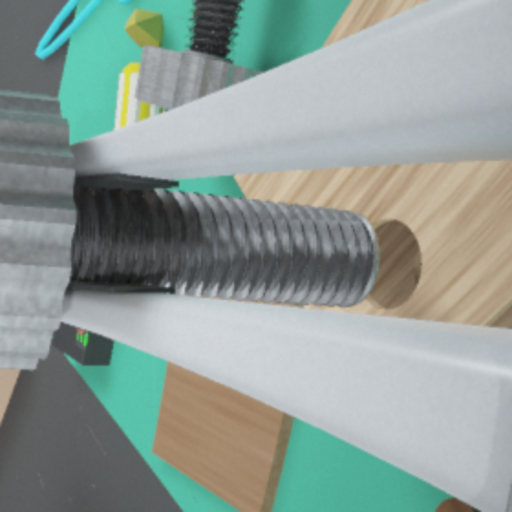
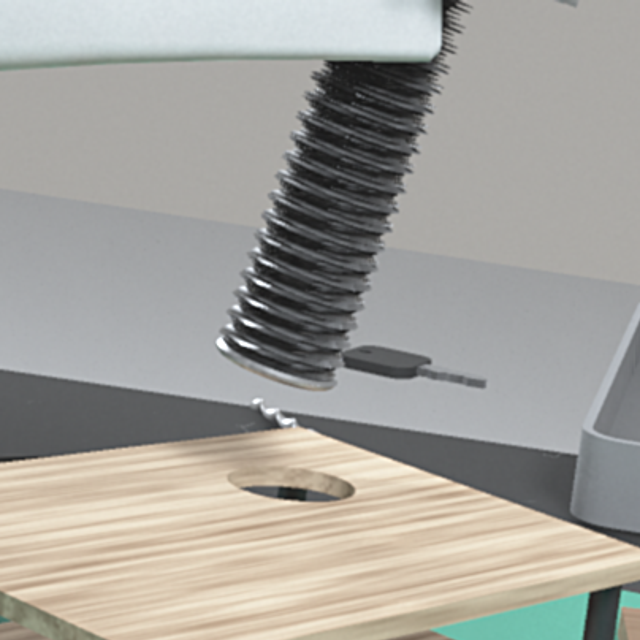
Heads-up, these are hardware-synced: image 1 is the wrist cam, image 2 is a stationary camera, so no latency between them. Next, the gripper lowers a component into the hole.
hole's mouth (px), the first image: [386, 263]
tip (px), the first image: [352, 259]
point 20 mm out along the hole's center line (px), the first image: [331, 259]
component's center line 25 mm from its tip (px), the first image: [252, 250]
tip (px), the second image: [274, 368]
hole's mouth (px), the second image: [291, 483]
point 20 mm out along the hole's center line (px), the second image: [305, 360]
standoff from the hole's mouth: 18.4 mm
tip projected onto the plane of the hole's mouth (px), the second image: [263, 481]
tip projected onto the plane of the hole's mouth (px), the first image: [402, 264]
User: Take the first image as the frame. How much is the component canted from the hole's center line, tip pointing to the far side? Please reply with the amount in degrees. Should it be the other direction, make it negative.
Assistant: -13
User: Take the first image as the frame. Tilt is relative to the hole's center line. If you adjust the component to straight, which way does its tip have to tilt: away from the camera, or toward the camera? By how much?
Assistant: Away from the camera, 13 degrees
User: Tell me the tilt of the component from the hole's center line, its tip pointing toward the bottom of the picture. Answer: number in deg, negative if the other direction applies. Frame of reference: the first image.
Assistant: 1
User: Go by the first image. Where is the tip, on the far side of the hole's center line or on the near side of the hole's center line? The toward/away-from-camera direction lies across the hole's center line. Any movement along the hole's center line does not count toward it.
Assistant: near side
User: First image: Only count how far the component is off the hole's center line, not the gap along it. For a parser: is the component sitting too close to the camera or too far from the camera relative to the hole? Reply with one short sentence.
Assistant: It is too close to the camera.
